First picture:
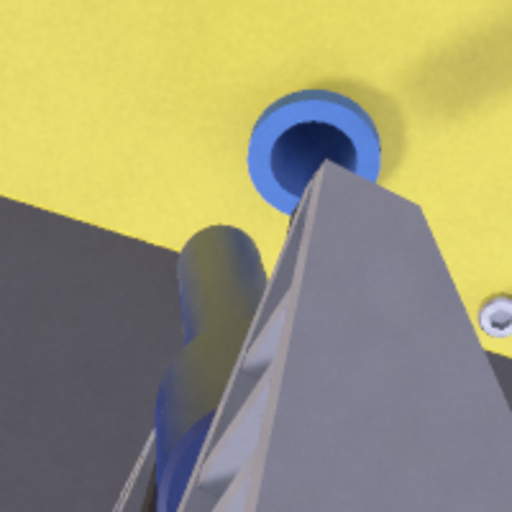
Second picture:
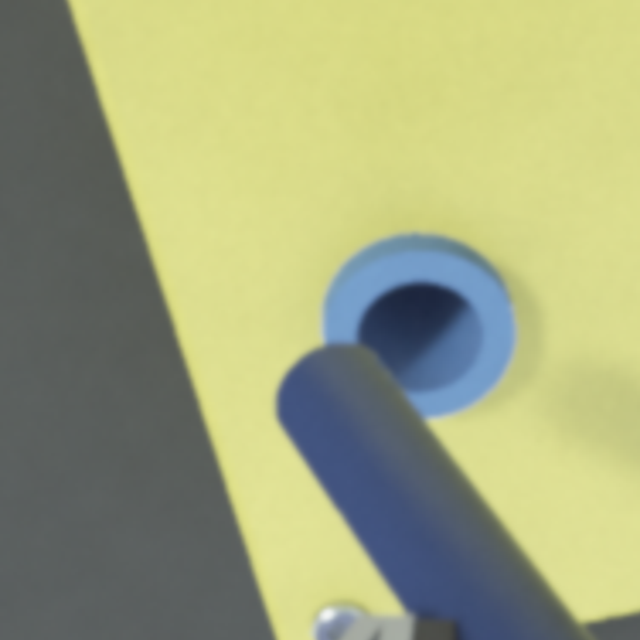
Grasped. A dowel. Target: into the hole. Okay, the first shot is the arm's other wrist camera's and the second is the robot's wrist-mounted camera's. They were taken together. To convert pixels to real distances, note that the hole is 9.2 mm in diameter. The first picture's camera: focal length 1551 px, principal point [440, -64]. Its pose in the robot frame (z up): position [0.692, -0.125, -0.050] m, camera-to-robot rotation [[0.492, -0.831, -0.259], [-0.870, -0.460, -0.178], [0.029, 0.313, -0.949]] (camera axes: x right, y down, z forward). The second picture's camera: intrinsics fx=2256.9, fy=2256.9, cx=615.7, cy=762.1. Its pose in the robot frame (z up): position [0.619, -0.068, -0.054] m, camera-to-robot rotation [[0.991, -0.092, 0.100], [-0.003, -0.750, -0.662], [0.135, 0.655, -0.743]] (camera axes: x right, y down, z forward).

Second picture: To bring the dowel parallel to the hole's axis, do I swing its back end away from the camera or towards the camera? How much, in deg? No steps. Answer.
towards, 1.0°

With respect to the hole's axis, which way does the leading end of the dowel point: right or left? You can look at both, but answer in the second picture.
left

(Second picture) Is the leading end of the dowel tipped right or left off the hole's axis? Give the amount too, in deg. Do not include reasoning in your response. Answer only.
left, 18.2°

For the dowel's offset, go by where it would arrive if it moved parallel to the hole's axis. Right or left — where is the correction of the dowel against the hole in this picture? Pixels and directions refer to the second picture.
Right

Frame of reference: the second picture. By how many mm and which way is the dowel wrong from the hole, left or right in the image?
7 mm left

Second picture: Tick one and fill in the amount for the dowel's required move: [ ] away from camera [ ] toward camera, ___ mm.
Away from camera, 6 mm

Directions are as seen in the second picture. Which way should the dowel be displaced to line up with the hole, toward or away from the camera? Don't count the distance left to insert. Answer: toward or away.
away

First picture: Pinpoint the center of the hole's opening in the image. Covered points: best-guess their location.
[313, 160]

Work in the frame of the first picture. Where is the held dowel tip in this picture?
[219, 263]

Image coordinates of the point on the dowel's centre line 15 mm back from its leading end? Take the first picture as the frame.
[228, 307]

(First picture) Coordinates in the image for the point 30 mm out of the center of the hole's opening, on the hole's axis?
[297, 317]

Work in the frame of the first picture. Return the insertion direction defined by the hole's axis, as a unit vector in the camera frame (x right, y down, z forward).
[-0.03, -0.31, 0.95]

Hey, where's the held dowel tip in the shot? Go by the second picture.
[327, 390]

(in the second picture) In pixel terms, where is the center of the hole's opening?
[419, 338]

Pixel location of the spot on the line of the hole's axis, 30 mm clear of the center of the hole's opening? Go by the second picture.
[454, 586]

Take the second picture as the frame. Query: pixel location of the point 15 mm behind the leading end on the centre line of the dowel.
[414, 512]

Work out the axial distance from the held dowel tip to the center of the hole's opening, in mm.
16 mm

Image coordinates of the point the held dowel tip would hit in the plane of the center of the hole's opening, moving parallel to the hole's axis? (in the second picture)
[318, 272]

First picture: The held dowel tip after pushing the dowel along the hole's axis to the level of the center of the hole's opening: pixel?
[235, 187]

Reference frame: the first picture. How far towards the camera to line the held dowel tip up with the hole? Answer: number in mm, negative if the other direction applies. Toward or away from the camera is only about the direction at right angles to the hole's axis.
4
